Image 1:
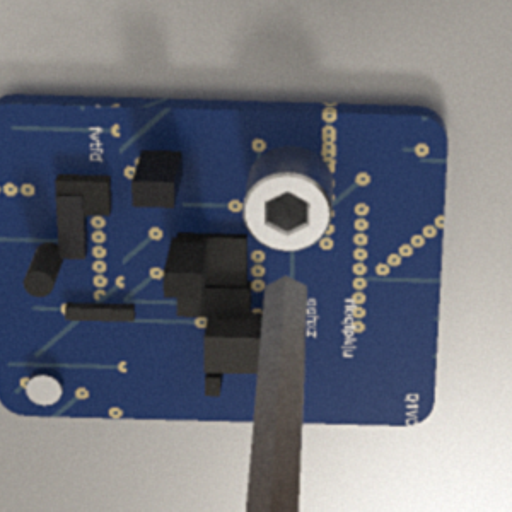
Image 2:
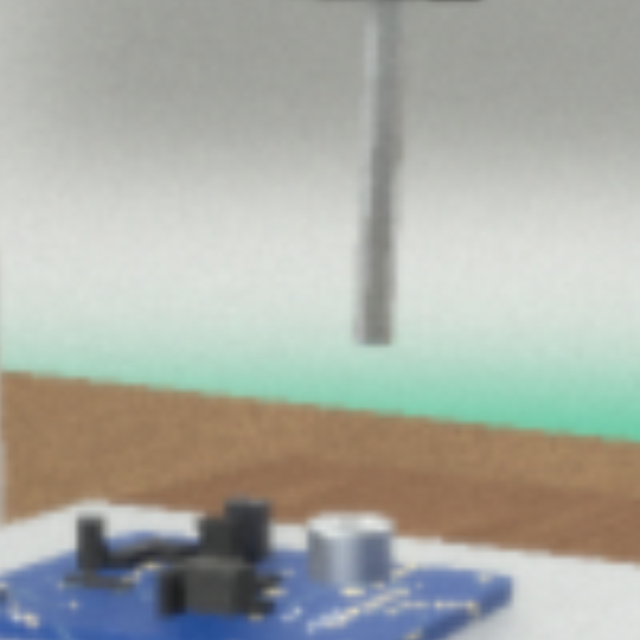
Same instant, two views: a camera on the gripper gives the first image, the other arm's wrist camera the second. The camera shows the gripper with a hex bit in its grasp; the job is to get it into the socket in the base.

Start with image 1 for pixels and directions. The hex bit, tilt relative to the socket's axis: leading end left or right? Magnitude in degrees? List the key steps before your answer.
Leading end at [286, 295]
30 mm back along its center line: [275, 460]
If it were straight, that would be at [267, 469]
The difference has a component of 7.2 px right
At about 9.98 px/mm, that's 7.2 / 9.98 = 0.7 mm
Its back end leans asin(0.7 / 30) = 1° that way, so its leading end points left
So: 1° left
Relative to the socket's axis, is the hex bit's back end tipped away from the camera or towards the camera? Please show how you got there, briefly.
If it were straight, the hex bit would be seen about 34° from end-on
It's seen about 32° from end-on
Its back end leans 34 - 32 = 2° towards the camera, so its leading end points away from the camera
So: Towards
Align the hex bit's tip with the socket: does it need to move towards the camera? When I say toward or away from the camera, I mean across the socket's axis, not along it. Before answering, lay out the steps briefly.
Image 1: leading end at [286, 295], socket at [287, 213]
Image 2: leading end at [372, 343], socket at [349, 522]
Let g be the gap along the axis, d the offset away from image 1's camera, and s the offset to the right in image 1
s ≈ 1.0 mm
In image 1 it looks 9.4 mm out along the axis: 0.52 g + 0.85 d = 9.4
In image 2 it looks 25.0 mm out along the axis: 0.98 g - 0.18 d - 0.11 s = 25.0
Solving: g = 24.9 mm, d = -4.1 mm
So: No
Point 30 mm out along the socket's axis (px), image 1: [271, 349]
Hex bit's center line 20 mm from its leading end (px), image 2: [379, 199]
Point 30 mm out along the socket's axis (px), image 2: [350, 310]
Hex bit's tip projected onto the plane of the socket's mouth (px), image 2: [372, 518]
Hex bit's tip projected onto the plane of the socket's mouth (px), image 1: [297, 187]
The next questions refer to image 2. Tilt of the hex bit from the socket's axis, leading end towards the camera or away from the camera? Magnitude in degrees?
1° towards
